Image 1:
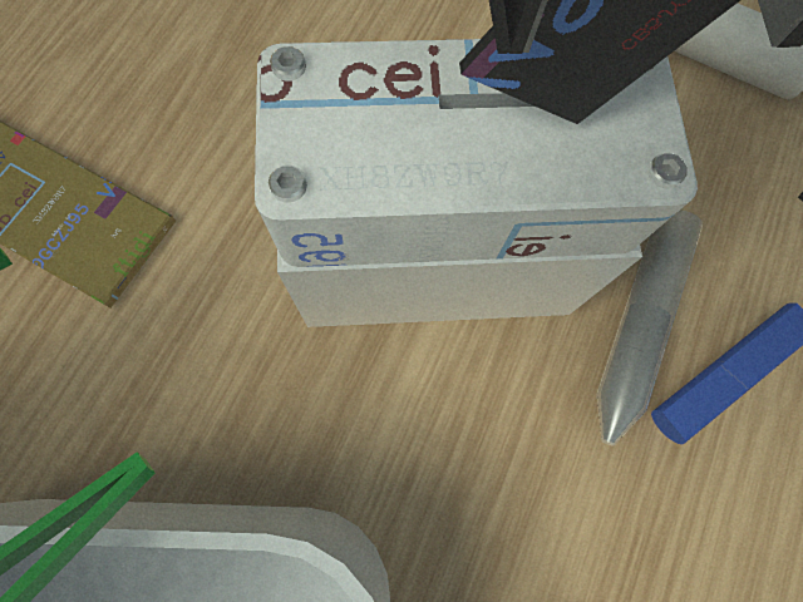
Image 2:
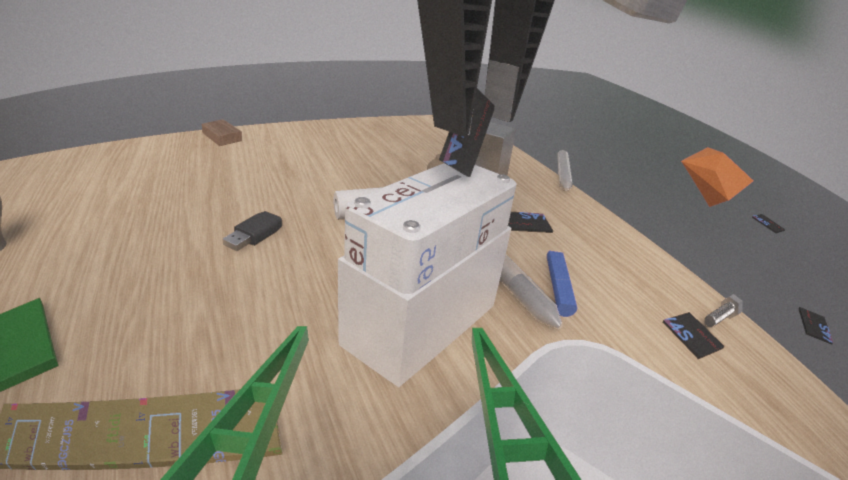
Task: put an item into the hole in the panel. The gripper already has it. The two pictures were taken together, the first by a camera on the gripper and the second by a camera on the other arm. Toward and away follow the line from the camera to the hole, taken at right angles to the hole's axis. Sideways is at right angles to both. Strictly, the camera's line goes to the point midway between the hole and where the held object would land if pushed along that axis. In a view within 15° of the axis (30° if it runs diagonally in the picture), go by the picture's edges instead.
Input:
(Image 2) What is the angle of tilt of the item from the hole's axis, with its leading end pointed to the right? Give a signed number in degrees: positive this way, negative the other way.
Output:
-12
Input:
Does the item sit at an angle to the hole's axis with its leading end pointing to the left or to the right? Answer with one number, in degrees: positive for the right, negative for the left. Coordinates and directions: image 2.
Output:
-12
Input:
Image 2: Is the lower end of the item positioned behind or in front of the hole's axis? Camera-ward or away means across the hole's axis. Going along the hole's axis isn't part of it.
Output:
in front
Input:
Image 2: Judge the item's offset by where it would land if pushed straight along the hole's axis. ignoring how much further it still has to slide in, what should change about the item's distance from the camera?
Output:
make it farther
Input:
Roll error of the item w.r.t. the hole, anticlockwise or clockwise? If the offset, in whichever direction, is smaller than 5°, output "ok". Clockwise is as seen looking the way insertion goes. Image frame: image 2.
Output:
ok
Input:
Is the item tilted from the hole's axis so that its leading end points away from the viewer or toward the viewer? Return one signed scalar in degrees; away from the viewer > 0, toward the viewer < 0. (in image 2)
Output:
-28
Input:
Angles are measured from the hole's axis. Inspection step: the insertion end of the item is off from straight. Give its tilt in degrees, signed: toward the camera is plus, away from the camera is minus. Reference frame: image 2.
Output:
28°
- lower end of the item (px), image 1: (521, 96)
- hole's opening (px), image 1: (511, 99)
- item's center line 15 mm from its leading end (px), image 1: (601, 24)
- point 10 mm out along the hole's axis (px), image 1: (526, 58)
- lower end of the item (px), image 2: (455, 169)
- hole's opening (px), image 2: (442, 183)
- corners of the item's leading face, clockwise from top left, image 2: (438, 160), (443, 161), (470, 177), (466, 176)
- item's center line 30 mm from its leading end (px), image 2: (480, 98)
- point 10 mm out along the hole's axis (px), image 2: (445, 160)
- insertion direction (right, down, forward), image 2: [-0.10, 0.85, 0.52]
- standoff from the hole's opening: 0.84 cm
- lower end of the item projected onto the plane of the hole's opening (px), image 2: (452, 188)
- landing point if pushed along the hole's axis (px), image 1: (509, 129)
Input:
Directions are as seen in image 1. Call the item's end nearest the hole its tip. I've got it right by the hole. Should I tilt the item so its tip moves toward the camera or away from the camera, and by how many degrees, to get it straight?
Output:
Tip away from the camera, 18°
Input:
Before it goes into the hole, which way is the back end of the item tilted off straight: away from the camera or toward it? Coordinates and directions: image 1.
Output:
The back end is tilted 18° away from the camera.
